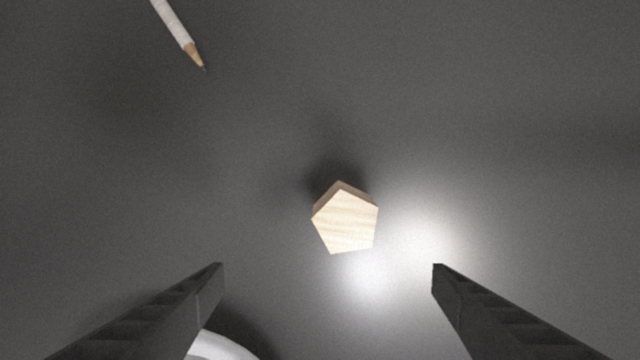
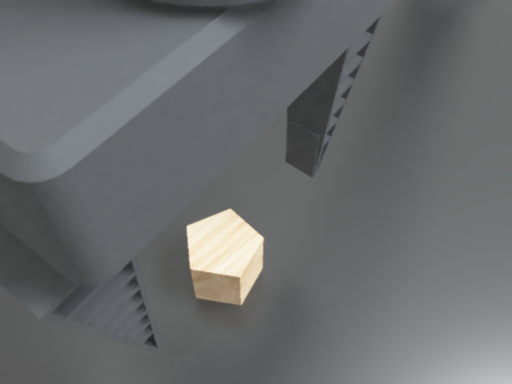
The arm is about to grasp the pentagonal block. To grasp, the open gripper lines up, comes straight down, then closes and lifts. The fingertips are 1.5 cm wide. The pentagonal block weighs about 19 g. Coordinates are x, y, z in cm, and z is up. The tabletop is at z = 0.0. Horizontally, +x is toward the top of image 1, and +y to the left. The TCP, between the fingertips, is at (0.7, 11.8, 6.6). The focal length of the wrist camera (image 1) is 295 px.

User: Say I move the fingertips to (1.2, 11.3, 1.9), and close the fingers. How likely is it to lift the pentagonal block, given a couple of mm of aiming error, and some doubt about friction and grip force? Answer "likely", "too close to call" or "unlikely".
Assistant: likely

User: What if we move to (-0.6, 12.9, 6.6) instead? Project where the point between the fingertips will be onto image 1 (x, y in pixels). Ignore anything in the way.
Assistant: (304, 302)

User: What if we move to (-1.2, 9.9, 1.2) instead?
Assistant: (355, 265)

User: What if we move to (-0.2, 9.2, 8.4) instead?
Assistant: (390, 322)

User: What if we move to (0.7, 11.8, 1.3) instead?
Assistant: (327, 238)
